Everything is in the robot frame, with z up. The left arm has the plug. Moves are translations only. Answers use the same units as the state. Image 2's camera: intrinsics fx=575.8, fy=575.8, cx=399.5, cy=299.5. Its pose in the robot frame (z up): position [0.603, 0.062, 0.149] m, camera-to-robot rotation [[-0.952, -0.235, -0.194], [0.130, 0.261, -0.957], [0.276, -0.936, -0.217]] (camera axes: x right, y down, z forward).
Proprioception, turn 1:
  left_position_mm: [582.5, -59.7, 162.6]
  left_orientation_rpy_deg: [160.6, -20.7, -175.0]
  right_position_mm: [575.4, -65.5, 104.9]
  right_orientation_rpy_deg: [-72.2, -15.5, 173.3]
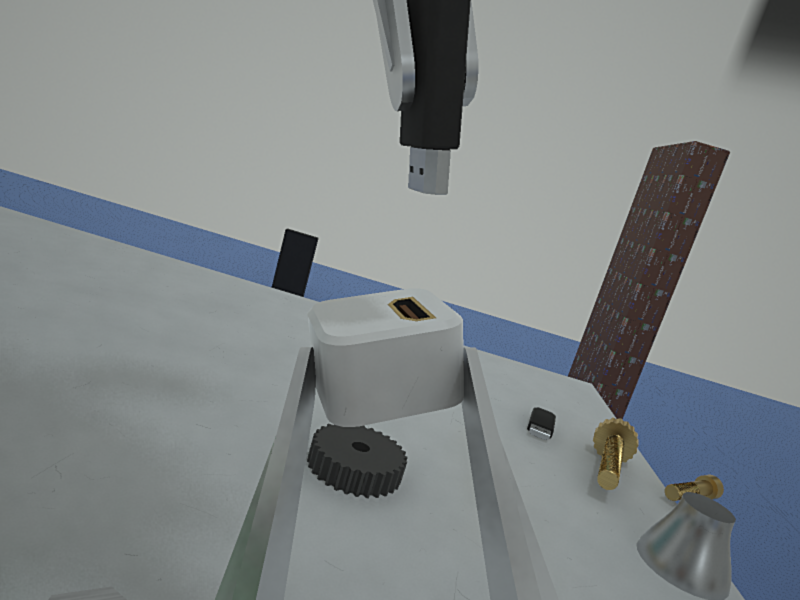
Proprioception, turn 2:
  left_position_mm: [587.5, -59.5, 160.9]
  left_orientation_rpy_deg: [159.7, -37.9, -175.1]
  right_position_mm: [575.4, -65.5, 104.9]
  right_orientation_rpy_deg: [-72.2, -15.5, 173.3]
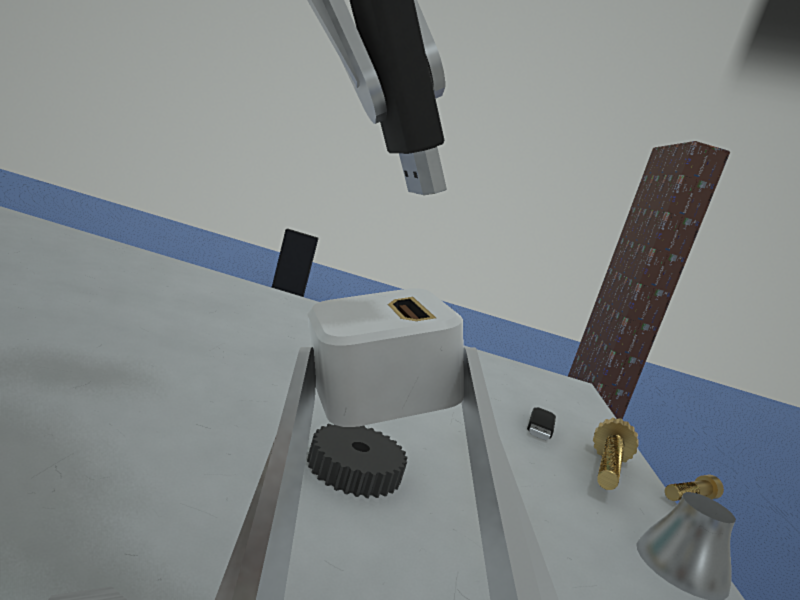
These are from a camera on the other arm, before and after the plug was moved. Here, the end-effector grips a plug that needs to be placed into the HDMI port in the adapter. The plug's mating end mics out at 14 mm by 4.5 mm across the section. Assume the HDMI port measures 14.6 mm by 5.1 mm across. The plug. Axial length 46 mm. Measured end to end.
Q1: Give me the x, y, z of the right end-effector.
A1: [575.4, -65.5, 104.9]
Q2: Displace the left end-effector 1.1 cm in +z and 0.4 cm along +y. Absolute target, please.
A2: [587.5, -55.5, 171.9]
